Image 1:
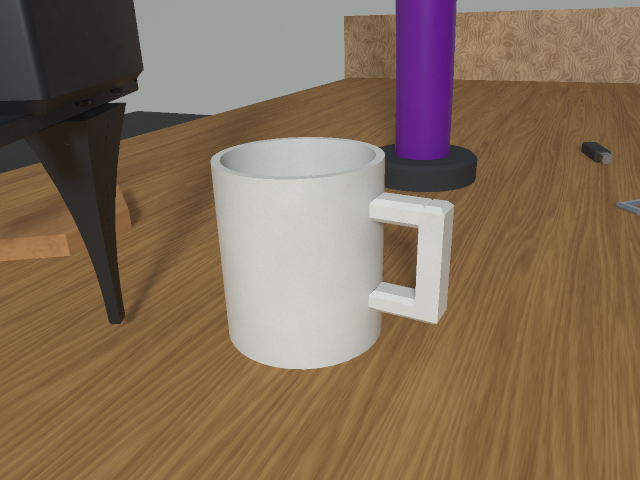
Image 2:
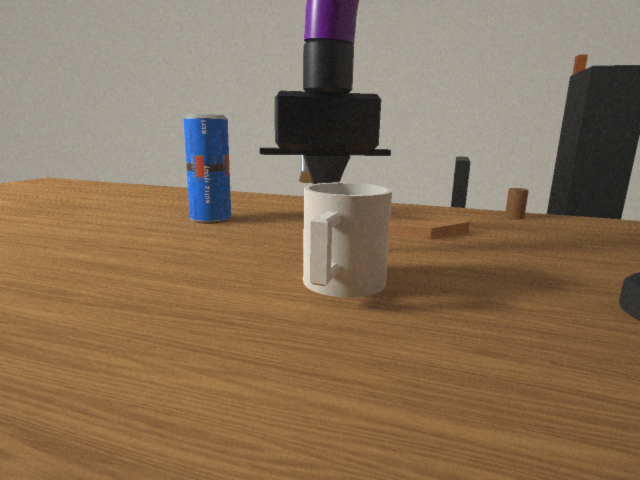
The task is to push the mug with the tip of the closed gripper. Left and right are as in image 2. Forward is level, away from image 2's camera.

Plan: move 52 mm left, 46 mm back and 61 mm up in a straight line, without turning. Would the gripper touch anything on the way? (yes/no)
no
